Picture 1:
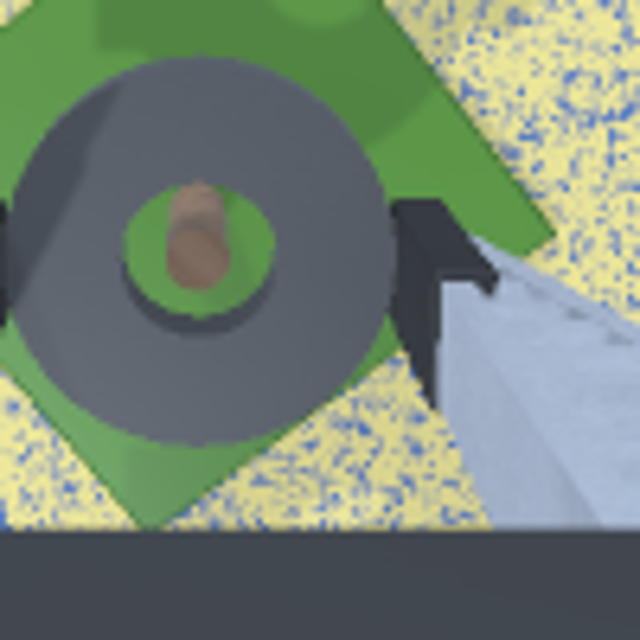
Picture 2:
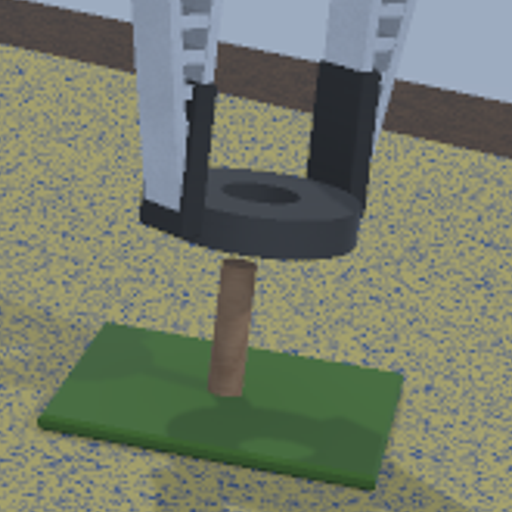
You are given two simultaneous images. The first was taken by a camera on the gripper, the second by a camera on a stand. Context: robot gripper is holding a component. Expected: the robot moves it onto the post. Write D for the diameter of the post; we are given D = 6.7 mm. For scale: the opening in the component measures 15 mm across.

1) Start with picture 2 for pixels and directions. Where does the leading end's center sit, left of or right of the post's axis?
right

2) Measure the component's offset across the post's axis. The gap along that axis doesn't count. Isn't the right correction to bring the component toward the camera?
No

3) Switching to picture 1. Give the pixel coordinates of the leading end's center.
(198, 243)

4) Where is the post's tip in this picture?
(197, 260)

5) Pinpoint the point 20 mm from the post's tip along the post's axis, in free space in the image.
(197, 311)

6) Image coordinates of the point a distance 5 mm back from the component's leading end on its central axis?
(199, 255)

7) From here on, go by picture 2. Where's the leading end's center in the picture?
(256, 232)

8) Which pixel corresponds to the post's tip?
(239, 263)

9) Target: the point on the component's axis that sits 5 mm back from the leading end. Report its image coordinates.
(259, 206)

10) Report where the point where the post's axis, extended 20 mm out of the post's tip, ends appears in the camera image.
(251, 160)

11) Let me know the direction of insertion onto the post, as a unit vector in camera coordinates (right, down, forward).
[-0.08, 0.98, 0.18]

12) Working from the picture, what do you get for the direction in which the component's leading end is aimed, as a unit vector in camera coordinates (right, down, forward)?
[-0.08, 0.98, 0.17]

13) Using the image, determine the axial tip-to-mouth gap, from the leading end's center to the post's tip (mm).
7 mm

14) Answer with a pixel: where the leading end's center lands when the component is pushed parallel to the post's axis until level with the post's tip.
(251, 268)

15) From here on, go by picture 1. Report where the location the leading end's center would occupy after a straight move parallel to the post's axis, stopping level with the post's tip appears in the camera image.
(198, 227)
